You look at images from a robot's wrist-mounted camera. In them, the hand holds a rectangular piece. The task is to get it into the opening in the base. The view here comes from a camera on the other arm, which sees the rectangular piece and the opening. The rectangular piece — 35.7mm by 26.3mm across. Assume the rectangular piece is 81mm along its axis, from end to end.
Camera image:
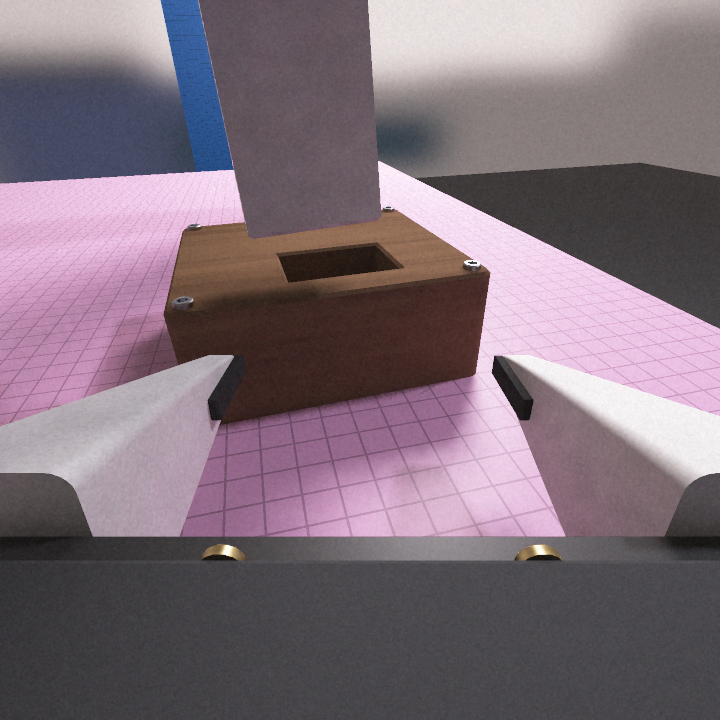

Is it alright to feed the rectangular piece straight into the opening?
No. Tilt the rectangular piece's top 3 degrees right and 4 degrees toward the camera, pivoting on its tip. Move the rectangular piece 0.78 cm right and 1.61 cm away from the camera. Then slide it straight in.

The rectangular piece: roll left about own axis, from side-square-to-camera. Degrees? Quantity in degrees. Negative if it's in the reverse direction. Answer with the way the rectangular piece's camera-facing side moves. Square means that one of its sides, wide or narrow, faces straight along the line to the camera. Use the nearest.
-8

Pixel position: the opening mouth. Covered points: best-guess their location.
[336, 260]

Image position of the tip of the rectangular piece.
[309, 222]

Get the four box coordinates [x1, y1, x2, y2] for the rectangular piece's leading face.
[248, 208, 376, 239]

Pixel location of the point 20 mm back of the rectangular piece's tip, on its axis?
[298, 145]

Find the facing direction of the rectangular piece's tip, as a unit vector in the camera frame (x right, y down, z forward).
[0.09, 0.87, 0.48]

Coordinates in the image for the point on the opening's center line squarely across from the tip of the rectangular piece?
[333, 208]

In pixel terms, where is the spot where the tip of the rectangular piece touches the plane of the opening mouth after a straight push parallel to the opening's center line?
[313, 279]
